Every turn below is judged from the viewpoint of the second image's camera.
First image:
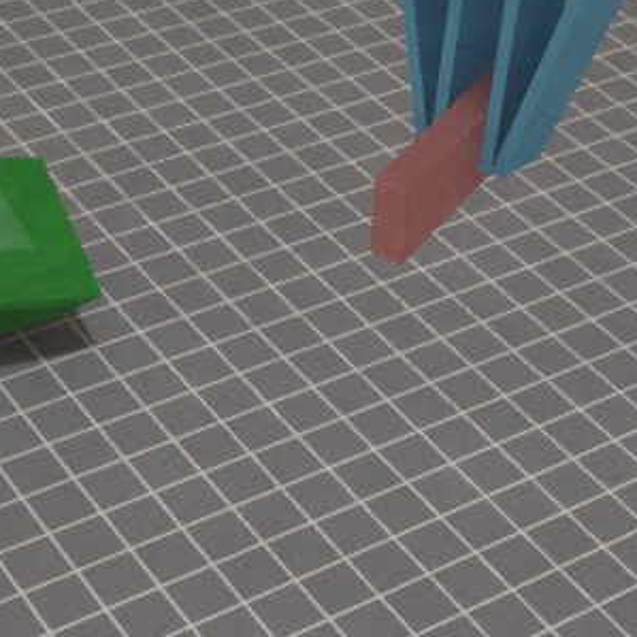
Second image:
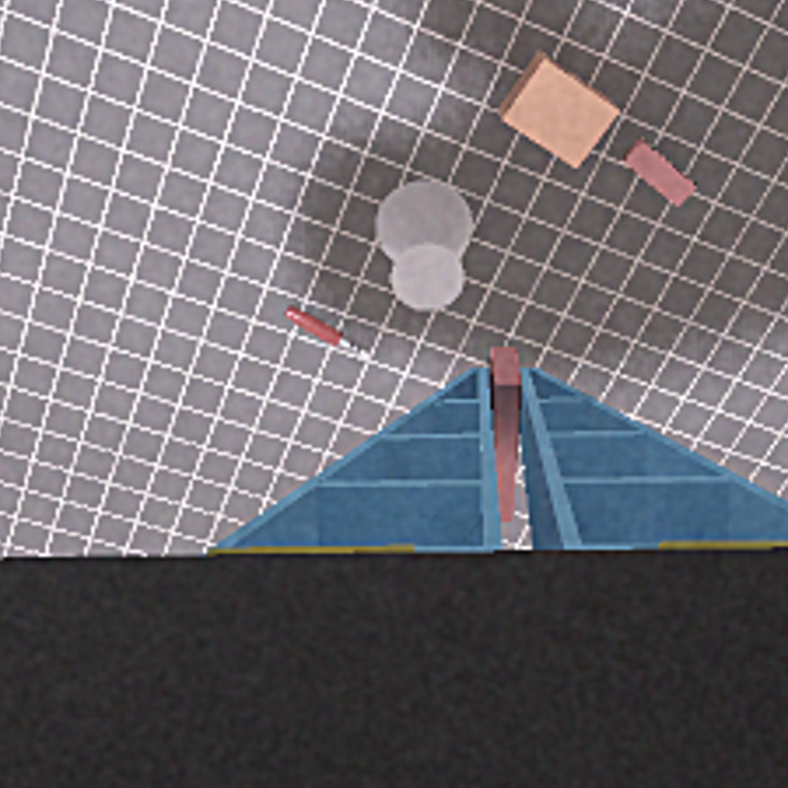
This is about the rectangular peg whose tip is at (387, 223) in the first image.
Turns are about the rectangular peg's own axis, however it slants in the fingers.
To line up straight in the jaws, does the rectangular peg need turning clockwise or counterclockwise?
clockwise
